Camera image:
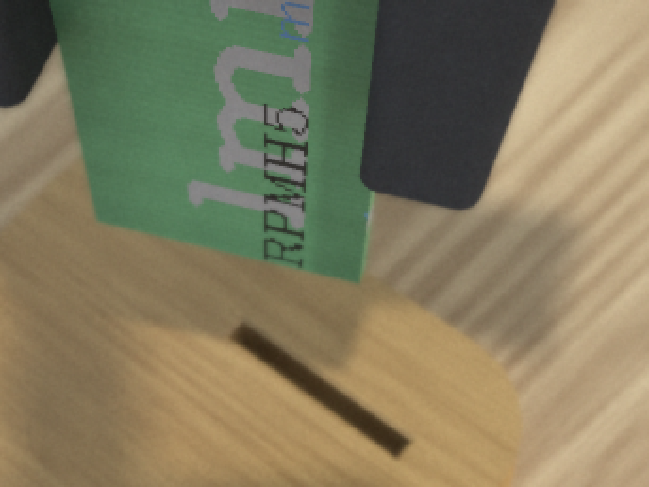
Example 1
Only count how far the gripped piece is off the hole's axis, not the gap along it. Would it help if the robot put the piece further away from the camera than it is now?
No
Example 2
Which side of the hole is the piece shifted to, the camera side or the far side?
The far side, 2 mm.
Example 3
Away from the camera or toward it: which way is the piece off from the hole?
away
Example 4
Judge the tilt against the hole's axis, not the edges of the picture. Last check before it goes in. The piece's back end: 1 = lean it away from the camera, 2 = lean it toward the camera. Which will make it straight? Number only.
2
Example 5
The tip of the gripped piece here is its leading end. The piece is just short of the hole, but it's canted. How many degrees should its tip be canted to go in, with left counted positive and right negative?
-9°
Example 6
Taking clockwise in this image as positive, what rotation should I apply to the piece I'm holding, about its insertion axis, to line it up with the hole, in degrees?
+25°
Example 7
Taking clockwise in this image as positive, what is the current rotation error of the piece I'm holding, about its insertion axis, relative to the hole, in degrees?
-25°
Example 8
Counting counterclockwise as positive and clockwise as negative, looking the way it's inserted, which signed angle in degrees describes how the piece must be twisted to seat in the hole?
-25°
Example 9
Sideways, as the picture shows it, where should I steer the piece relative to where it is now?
Further right
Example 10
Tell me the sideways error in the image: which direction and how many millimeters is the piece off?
Left, 5 mm
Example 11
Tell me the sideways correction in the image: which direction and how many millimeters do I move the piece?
Right, 5 mm
